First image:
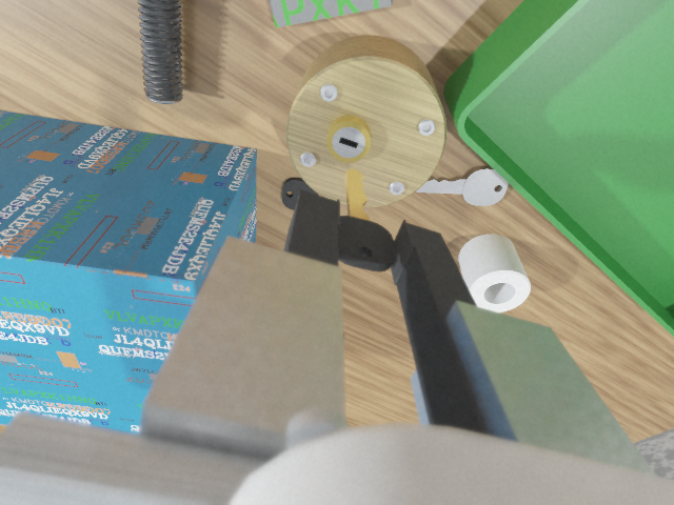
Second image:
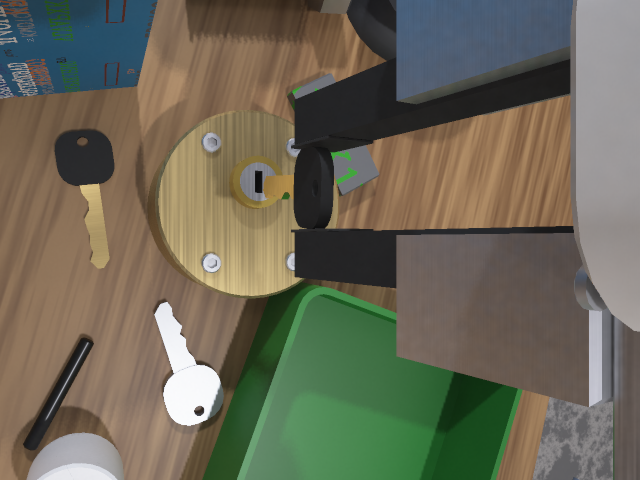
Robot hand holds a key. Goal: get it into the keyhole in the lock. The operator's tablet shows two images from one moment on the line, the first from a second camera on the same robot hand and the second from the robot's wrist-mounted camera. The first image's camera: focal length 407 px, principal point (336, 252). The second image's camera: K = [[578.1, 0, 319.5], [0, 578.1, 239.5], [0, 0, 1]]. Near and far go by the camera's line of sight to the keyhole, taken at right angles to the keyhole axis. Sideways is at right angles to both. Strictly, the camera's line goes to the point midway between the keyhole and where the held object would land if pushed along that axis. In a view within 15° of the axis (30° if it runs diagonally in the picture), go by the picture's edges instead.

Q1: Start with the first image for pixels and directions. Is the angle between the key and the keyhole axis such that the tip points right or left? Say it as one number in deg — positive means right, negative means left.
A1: -5
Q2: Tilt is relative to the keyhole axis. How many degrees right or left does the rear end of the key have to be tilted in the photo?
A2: 5° left.
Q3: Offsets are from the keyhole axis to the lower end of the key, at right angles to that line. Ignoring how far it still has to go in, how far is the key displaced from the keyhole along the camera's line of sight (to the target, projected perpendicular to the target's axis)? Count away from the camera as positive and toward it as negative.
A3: +3 mm
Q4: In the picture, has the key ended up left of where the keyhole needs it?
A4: No
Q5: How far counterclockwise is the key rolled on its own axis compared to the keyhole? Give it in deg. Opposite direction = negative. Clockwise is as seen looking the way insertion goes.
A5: 0
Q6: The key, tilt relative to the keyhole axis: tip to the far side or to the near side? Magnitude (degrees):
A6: 1 deg to the near side
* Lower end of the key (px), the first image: (354, 171)
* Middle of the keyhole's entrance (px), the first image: (348, 142)
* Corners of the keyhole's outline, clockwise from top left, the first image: (340, 136), (358, 142), (356, 148), (338, 142)
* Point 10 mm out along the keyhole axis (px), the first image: (347, 154)
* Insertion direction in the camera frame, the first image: [0.06, -0.64, 0.76]
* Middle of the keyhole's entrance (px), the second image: (258, 181)
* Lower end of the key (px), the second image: (266, 187)
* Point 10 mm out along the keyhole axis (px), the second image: (267, 178)
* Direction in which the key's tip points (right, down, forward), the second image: [-0.36, -0.09, 0.93]
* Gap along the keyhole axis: 17 mm
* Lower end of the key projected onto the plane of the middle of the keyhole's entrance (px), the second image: (252, 192)
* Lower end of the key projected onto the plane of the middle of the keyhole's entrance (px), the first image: (355, 150)
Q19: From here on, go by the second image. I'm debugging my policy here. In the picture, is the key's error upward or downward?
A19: Downward
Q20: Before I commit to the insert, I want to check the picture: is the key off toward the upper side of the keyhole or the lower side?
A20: It's off toward the lower side in the picture.
